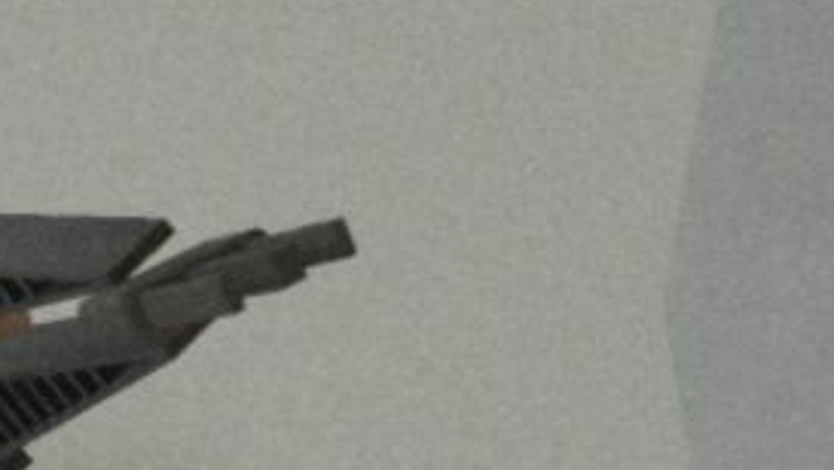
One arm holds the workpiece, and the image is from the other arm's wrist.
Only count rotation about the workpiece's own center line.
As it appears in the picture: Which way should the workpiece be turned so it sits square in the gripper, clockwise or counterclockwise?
counterclockwise
